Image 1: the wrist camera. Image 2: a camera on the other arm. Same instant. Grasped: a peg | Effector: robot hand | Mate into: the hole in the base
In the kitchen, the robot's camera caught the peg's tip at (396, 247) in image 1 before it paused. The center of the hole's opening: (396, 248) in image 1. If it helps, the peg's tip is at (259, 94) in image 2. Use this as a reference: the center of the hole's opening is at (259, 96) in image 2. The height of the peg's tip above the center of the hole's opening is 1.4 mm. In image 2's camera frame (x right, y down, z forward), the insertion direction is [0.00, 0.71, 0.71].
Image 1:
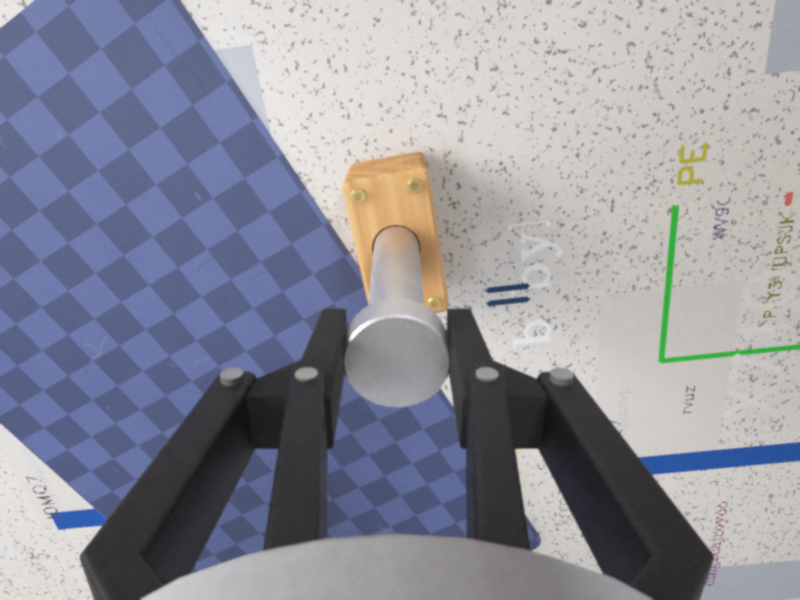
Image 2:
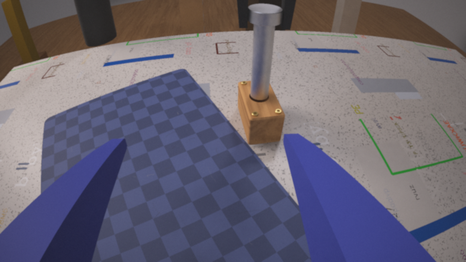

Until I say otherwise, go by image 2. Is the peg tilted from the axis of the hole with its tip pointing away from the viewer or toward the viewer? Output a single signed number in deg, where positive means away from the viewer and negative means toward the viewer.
0
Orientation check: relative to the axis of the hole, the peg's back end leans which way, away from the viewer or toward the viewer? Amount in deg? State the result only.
0°
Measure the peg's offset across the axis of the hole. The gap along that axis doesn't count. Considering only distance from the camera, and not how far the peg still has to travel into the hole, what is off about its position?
It is too far from the camera
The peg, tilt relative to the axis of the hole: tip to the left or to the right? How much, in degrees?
0°
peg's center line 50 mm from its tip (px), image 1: (396, 306)
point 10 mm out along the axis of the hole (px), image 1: (396, 258)
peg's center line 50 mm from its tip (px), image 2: (263, 45)
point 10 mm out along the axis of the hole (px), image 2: (259, 87)
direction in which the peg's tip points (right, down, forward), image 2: [0.00, 0.71, 0.71]
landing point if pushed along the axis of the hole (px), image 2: (259, 95)
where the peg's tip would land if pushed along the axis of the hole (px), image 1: (396, 246)
